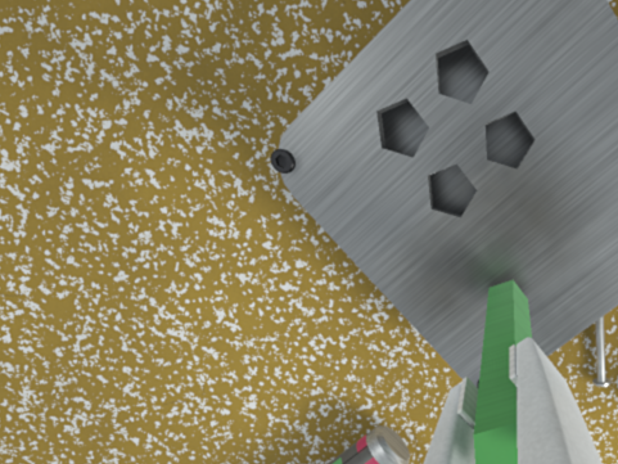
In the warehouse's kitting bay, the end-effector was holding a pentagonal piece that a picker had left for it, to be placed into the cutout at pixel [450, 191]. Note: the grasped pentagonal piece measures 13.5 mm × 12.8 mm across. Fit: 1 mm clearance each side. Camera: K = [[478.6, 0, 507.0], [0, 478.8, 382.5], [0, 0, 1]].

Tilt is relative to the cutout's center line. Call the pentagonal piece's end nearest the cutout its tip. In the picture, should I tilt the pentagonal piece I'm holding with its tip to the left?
Yes
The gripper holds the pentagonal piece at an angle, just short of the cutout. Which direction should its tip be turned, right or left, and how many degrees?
Left, 2 degrees
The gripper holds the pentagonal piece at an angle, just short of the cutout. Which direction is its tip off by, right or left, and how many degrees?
Right, 2 degrees
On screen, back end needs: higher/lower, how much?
Higher, 5°
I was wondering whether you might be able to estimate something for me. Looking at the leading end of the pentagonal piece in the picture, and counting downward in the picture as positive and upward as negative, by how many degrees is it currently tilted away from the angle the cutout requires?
-5°
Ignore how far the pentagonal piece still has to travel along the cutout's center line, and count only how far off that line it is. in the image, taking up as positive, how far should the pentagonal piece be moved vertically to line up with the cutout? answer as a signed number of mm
+33.0 mm
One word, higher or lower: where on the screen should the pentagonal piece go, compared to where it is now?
higher
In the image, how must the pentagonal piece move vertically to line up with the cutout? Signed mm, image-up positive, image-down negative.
+33.0 mm
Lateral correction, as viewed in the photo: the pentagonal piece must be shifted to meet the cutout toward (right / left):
Left
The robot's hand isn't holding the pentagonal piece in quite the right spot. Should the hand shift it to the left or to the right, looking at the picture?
It should shift it to the left.
